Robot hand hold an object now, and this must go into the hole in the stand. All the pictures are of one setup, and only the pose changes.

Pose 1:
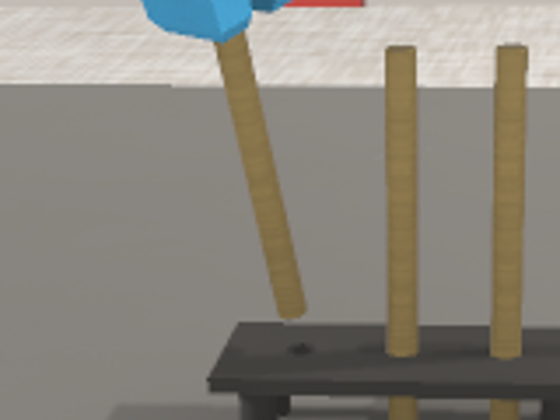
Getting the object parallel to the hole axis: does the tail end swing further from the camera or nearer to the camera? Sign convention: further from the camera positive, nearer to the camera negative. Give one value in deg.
12.5

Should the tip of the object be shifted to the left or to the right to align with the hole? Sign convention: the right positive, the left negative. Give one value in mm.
1
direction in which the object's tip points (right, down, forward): [0.20, 0.76, 0.62]
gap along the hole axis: 5 mm

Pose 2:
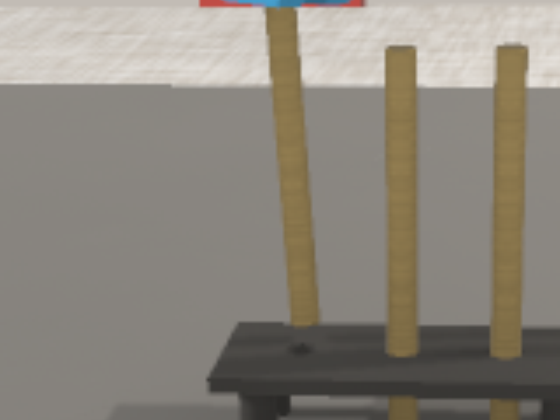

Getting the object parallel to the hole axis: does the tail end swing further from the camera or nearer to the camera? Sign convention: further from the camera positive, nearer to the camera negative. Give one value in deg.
-6.9

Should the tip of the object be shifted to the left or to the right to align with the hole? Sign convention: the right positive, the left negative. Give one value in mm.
-1
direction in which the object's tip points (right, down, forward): [0.08, 0.94, 0.33]
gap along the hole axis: 2 mm

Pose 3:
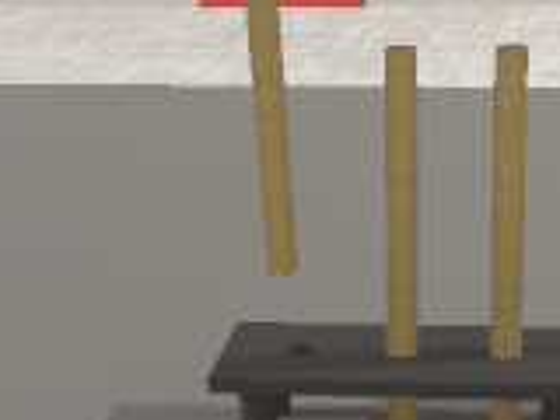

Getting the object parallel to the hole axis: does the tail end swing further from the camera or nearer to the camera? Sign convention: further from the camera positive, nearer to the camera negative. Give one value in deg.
-1.2

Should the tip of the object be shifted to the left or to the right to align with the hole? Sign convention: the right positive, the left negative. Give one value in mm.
2
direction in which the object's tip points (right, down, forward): [0.08, 0.90, 0.43]
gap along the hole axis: 11 mm

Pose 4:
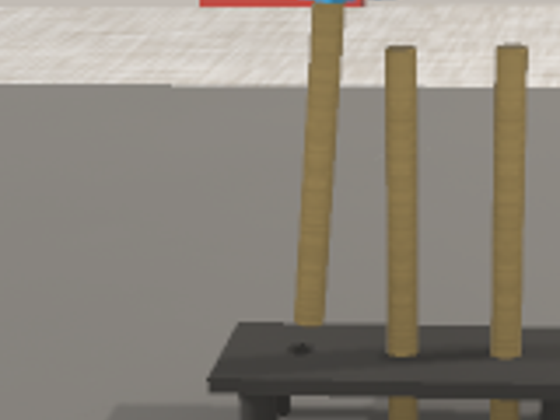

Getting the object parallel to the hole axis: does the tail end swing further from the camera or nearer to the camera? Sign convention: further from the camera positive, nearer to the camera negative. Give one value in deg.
-0.7

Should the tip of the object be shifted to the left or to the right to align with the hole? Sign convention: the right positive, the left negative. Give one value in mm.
-1
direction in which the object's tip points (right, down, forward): [-0.05, 0.90, 0.43]
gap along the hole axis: 5 mm

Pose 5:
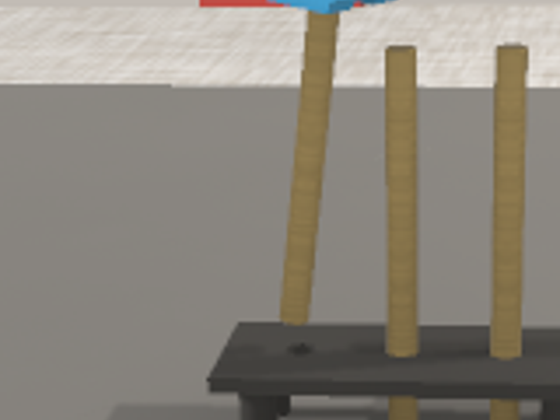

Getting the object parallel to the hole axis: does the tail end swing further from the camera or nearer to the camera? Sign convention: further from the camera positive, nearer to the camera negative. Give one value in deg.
1.5

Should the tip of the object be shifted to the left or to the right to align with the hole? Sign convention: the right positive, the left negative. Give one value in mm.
1
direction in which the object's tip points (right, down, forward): [-0.09, 0.88, 0.47]
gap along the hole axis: 4 mm

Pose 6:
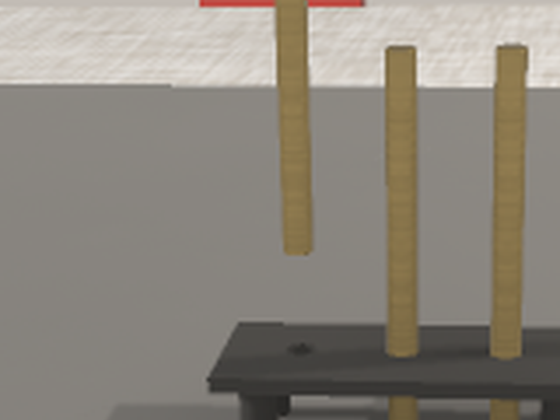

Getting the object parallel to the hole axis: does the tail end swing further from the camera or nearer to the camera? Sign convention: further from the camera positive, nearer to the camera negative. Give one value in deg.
0.0

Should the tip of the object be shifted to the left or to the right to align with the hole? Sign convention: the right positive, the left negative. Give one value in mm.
0
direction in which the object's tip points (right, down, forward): [0.03, 0.89, 0.45]
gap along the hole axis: 13 mm

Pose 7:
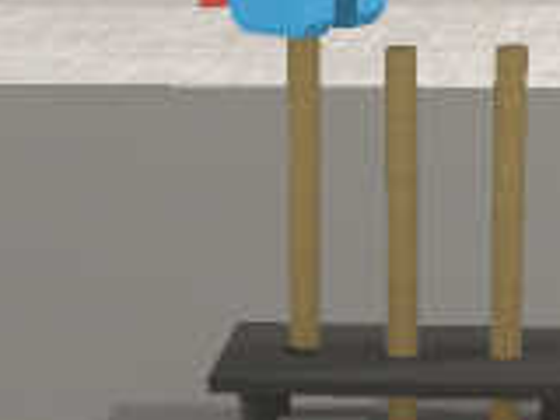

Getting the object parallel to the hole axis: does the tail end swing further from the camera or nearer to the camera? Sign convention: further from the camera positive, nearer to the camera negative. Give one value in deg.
1.7

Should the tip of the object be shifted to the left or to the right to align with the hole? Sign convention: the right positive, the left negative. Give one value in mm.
-1
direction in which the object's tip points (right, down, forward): [0.01, 0.88, 0.47]
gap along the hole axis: 0 mm

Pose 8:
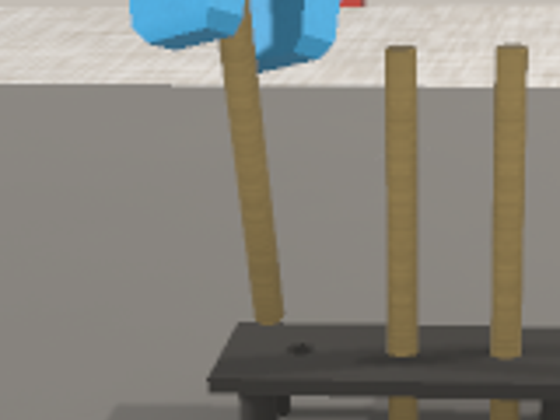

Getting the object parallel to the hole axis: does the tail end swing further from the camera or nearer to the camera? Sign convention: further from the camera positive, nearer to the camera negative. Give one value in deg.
26.4

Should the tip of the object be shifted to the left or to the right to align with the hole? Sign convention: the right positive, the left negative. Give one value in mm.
4
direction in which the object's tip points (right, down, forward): [0.08, 0.60, 0.80]
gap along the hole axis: 6 mm
